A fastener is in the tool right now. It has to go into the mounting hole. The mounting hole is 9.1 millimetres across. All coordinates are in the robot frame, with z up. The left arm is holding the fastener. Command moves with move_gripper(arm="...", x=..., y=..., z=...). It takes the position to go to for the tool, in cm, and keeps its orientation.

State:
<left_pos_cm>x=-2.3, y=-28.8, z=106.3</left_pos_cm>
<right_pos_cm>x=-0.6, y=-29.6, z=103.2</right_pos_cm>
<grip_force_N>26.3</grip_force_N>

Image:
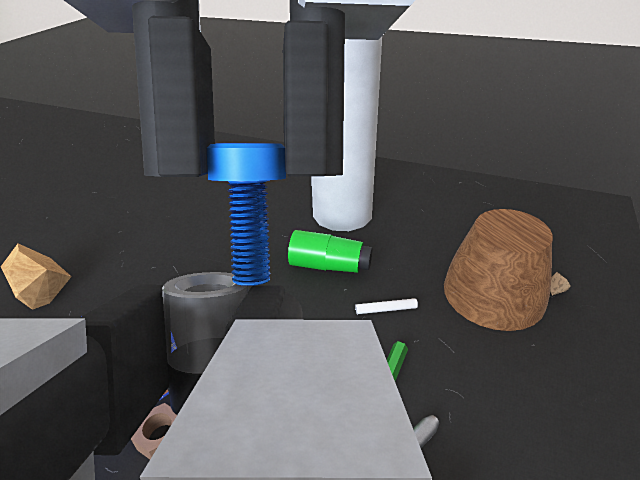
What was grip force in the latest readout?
26.3 N

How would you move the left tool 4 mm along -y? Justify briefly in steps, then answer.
Now at x=-2.3, y=-28.8, z=106.3
Move by x=0.0, y=-0.4, z=0.0
x: -2.3 + 0.0 = -2.3
y: -28.8 - 0.4 = -29.2
z: 106.3 + 0.0 = 106.3
Final answer: move_gripper(arm="left", x=-2.3, y=-29.2, z=106.3)
